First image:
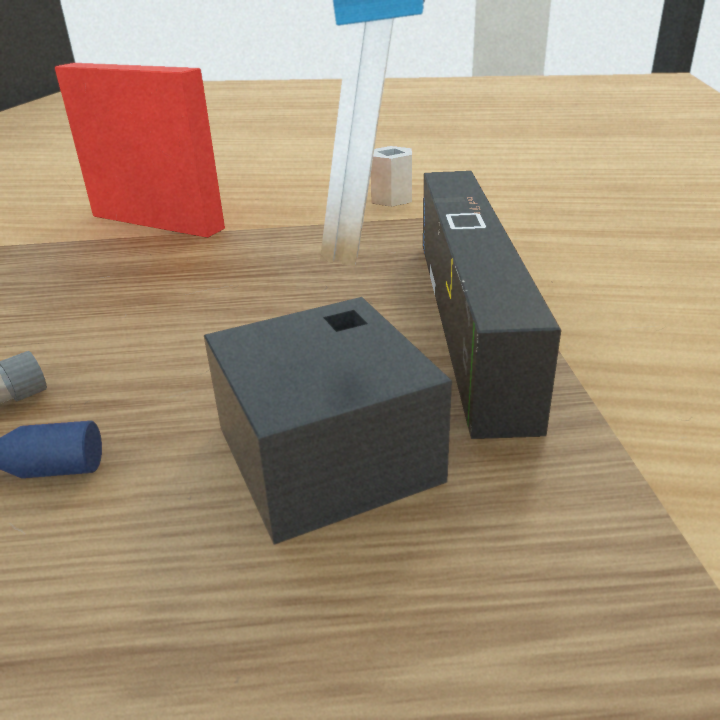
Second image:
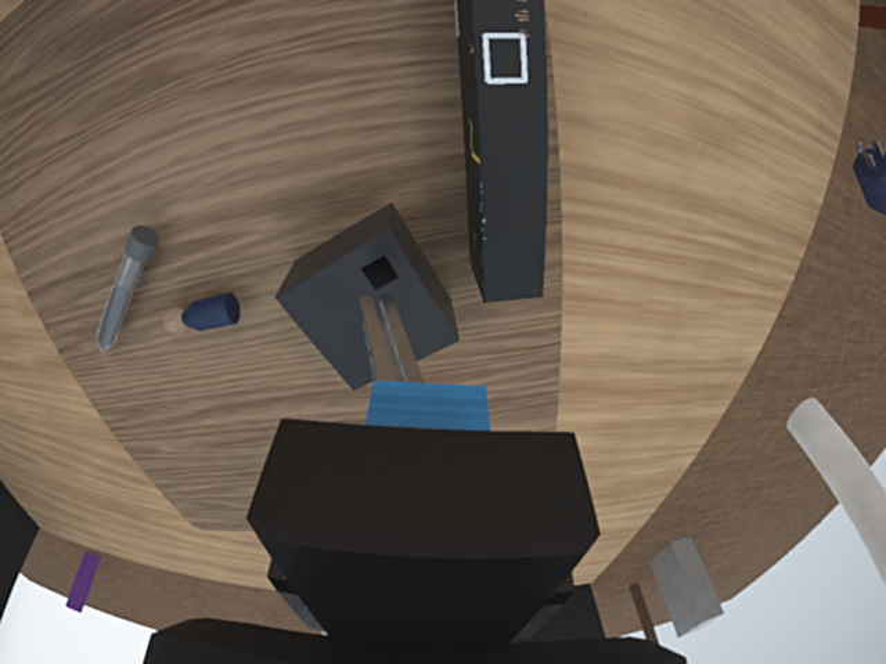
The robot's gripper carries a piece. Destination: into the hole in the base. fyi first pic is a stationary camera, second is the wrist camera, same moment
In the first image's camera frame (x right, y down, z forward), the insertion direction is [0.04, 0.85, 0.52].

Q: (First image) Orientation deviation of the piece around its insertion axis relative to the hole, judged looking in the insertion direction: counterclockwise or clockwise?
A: clockwise
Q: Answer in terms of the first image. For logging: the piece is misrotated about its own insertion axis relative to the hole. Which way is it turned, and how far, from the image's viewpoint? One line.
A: clockwise 30.8 degrees
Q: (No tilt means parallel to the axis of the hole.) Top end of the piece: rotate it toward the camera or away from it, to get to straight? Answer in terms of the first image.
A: Toward
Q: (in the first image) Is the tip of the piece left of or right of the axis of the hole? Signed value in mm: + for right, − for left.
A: -0.7
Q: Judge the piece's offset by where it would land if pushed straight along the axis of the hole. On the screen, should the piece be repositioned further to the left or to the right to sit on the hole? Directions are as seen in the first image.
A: It should be repositioned further to the right.
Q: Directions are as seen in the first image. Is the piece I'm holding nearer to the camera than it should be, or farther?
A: It's nearer than it should be.
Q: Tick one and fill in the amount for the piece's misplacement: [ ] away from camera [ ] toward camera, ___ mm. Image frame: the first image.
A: Toward camera, 2.5 mm
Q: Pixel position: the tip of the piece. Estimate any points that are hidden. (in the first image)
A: (339, 257)
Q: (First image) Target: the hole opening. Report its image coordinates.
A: (345, 320)
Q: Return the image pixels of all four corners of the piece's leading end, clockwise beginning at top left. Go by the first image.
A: (325, 249), (358, 255), (354, 266), (319, 260)
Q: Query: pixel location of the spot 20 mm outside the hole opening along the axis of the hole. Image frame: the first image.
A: (342, 260)
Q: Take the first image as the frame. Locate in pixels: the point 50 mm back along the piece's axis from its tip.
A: (365, 72)
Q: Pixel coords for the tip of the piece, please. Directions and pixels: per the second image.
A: (375, 308)
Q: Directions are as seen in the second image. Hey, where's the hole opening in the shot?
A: (379, 273)
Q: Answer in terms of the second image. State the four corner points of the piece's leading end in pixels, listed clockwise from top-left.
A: (360, 296), (390, 293), (391, 320), (361, 323)
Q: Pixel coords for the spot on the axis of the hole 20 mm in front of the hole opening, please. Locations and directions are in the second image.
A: (377, 298)
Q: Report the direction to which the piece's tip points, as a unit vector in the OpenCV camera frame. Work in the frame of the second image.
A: [-0.25, -0.47, 0.85]
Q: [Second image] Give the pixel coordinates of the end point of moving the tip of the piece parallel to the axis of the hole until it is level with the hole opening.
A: (379, 279)
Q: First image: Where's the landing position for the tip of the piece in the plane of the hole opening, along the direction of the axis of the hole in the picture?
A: (343, 324)
